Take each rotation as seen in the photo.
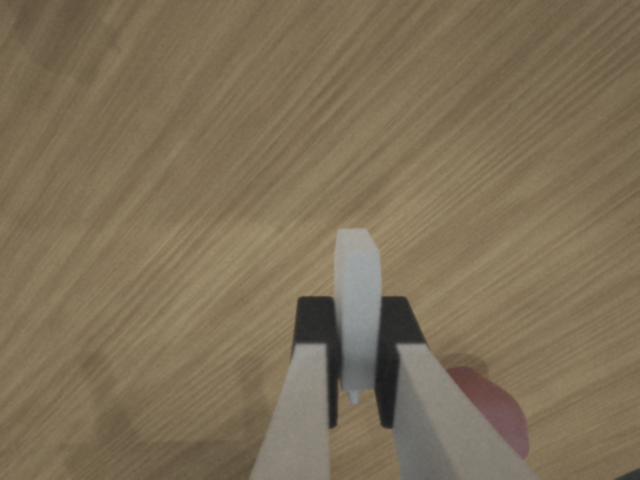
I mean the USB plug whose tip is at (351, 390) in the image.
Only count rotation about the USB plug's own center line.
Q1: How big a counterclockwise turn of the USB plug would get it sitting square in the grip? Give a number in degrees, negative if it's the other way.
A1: -4
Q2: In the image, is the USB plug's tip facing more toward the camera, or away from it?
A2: away
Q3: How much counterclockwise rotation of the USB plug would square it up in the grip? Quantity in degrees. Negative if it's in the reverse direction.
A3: -4
